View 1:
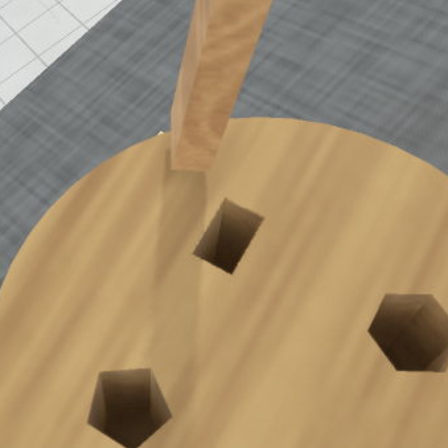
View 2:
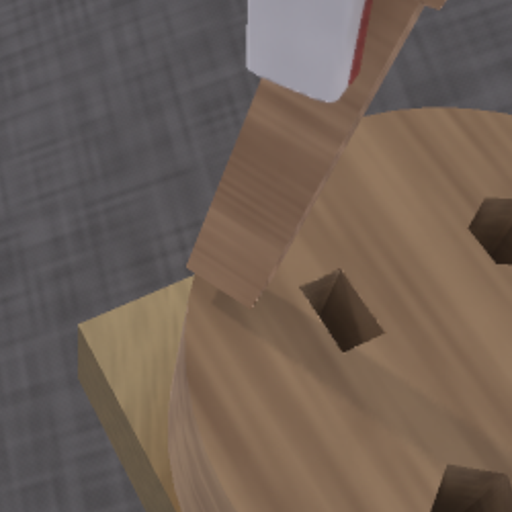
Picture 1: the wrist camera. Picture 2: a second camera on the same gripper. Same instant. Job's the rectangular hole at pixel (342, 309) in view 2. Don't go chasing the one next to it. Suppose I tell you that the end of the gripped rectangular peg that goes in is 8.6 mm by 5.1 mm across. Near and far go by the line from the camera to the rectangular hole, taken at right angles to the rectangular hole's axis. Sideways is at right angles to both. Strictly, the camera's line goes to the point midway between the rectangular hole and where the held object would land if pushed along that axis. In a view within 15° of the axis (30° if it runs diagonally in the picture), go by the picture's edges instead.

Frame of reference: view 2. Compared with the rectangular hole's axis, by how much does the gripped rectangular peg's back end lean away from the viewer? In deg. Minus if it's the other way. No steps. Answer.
3.4
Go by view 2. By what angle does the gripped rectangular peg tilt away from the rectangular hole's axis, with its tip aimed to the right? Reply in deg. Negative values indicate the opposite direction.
-5.7
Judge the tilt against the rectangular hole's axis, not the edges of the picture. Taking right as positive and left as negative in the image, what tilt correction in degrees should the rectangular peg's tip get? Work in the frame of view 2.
5.7°
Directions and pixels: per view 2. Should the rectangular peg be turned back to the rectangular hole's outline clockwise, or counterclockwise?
clockwise
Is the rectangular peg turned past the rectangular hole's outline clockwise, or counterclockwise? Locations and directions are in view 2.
counterclockwise
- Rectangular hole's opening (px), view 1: (228, 235)
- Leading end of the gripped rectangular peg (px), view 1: (190, 141)
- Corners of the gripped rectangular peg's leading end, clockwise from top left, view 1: (171, 111), (209, 113), (210, 171), (171, 169)
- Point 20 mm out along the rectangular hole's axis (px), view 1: (243, 160)
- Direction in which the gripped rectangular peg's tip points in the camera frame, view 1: [0.02, 0.41, 0.91]
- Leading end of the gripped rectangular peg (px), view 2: (229, 272)
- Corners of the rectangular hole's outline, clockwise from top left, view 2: (299, 287), (340, 268), (385, 332), (343, 352)
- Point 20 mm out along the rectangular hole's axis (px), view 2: (389, 213)
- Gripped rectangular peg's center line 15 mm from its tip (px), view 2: (265, 196)
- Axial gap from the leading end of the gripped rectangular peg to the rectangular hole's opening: 2.7 mm
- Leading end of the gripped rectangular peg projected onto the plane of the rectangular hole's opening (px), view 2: (226, 284)
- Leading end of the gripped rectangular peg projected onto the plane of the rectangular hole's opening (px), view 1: (189, 150)
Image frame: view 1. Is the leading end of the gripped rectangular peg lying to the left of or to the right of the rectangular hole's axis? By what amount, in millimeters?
6.5 mm left
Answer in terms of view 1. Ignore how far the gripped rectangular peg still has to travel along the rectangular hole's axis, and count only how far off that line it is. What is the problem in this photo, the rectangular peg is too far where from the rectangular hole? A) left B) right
A
